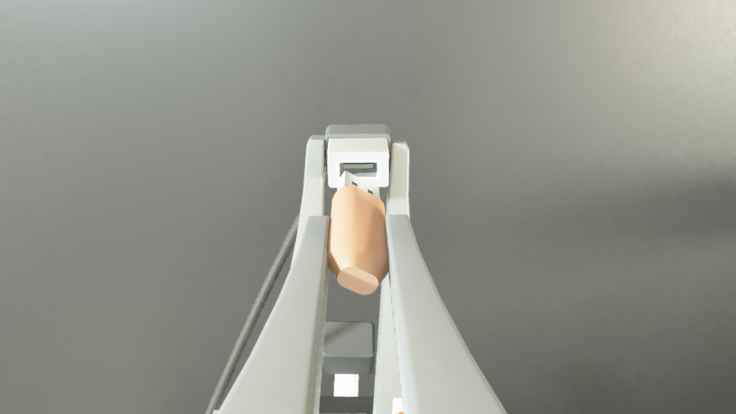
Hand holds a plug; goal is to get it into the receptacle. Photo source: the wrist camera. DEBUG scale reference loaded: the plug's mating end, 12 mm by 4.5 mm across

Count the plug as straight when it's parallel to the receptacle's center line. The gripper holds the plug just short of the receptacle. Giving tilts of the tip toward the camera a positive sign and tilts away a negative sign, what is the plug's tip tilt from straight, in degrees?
+3.5°
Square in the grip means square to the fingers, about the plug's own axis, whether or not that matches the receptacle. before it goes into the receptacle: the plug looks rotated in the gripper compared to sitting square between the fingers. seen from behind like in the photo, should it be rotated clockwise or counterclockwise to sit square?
counterclockwise
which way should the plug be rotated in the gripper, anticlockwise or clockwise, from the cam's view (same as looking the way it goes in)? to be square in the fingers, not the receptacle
anticlockwise
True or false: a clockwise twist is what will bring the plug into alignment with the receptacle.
False
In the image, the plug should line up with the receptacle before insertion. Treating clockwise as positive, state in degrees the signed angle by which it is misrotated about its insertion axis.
+30.5°
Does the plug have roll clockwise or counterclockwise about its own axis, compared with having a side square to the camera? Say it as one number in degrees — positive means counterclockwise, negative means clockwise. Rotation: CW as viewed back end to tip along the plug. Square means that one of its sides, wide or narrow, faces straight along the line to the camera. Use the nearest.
-29.2
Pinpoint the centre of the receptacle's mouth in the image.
(358, 169)
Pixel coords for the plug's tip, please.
(358, 184)
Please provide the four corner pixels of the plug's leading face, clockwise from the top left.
(345, 170), (379, 187), (372, 198), (337, 181)
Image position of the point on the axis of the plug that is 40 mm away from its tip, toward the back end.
(358, 263)
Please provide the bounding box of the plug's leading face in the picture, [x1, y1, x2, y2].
[337, 170, 379, 198]
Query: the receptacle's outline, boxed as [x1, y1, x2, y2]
[338, 162, 377, 177]
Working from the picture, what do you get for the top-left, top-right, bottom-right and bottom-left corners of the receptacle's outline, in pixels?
(338, 162), (377, 162), (377, 176), (338, 177)
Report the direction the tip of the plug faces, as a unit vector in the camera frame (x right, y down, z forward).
[-0.01, -0.51, 0.86]
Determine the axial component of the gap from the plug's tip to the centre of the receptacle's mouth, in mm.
12 mm
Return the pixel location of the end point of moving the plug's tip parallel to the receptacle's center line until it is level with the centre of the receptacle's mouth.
(358, 169)
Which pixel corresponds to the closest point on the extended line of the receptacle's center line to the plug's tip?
(358, 184)
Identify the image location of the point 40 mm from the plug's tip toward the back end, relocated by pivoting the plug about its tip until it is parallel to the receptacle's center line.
(360, 255)
